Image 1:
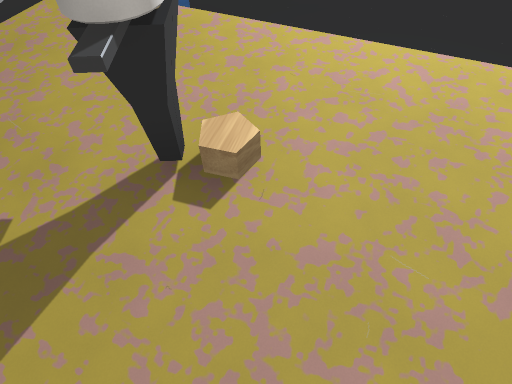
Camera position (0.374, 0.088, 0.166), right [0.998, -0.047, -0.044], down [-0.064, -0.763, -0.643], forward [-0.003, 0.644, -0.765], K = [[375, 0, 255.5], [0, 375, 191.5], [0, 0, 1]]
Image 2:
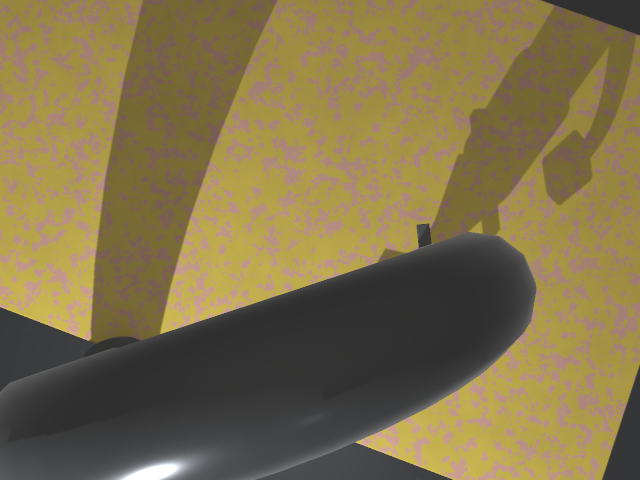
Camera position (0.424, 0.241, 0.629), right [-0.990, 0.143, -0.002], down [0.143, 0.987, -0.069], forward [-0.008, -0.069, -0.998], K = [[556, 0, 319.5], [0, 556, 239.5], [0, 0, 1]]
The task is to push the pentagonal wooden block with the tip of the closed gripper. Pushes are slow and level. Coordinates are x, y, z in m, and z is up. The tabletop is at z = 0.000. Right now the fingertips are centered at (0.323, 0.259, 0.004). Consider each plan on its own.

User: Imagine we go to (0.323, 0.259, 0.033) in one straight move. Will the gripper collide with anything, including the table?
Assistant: No

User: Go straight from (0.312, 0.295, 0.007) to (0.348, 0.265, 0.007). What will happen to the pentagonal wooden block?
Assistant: It slides along with almost no turn.

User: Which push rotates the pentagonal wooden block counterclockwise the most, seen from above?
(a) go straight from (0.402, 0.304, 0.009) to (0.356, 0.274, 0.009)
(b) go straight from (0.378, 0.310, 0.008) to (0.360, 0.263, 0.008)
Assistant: (a)

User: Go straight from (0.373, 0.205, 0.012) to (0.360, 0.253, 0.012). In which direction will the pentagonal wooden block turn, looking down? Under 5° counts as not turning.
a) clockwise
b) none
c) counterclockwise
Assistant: b

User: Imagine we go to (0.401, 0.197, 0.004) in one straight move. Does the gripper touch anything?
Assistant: Yes.

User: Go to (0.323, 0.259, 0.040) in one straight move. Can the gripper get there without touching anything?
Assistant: Yes.
